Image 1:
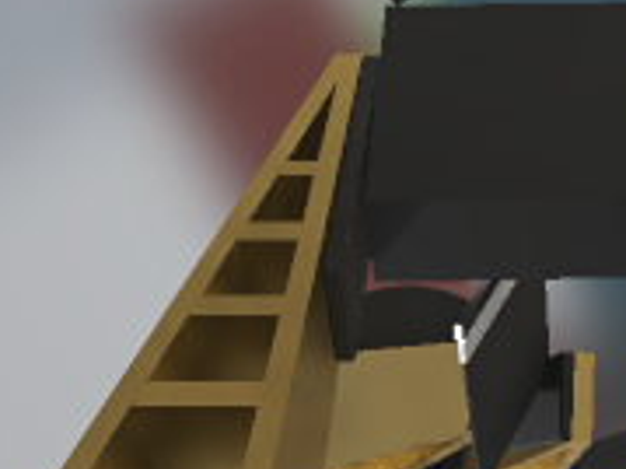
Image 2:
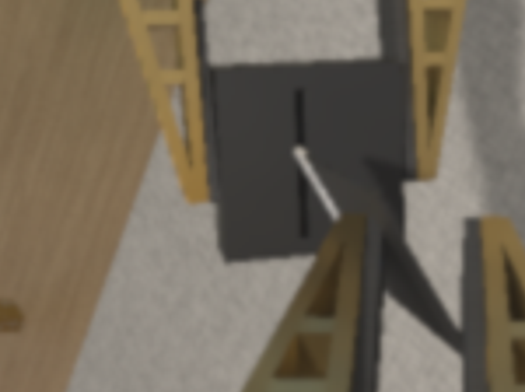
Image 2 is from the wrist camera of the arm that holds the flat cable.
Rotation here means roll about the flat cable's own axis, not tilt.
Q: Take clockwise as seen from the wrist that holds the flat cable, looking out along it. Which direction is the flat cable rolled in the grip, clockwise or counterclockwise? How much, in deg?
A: 31 deg counterclockwise
